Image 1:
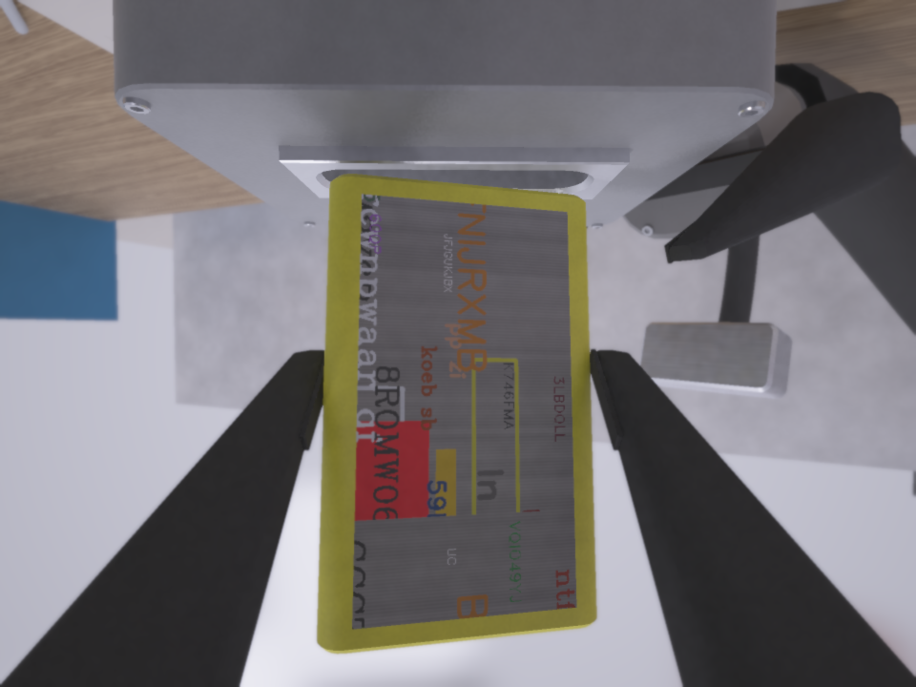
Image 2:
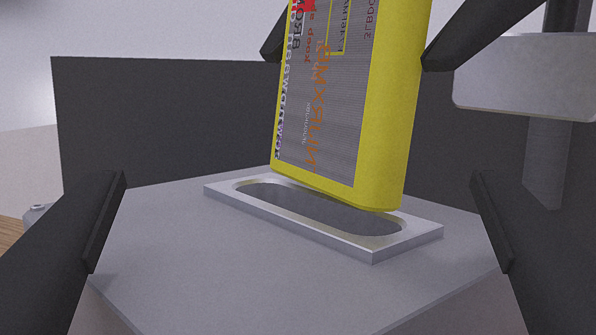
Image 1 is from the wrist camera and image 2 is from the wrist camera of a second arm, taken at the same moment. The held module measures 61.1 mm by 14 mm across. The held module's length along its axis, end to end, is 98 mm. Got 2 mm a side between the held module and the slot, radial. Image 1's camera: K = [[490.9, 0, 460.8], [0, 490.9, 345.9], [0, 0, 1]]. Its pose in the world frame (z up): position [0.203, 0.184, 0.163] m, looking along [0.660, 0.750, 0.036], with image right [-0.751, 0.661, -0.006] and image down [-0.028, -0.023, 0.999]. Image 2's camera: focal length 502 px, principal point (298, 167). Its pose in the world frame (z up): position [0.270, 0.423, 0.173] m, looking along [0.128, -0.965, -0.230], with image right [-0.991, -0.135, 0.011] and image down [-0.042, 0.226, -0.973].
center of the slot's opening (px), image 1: (455, 183)
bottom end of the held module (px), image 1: (462, 194)
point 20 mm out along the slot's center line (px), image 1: (454, 264)
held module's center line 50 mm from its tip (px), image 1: (462, 405)
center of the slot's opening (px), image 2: (309, 202)
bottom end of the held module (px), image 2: (325, 187)
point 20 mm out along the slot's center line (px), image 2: (310, 138)
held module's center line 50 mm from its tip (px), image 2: (347, 23)
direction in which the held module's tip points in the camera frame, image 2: [-0.12, 0.98, 0.14]
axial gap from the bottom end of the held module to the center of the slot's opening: 4.2 mm
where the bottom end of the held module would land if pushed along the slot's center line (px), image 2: (325, 200)
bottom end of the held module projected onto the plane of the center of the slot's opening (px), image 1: (462, 176)
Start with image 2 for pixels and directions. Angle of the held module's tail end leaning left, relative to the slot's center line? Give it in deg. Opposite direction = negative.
-6
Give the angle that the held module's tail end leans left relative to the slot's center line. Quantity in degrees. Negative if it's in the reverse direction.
-6
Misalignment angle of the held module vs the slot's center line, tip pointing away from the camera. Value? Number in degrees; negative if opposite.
-5
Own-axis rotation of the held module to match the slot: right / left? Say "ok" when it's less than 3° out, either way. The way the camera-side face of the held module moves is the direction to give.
right
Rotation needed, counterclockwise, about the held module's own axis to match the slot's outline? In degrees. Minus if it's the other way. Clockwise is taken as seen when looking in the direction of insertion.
12
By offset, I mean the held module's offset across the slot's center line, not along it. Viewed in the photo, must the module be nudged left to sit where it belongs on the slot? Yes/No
Yes
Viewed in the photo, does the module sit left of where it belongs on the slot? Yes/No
No
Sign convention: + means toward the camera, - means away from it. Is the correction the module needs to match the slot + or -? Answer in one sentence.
The correction is +.
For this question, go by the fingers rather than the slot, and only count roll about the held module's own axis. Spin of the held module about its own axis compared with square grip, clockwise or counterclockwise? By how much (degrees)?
clockwise, 12°
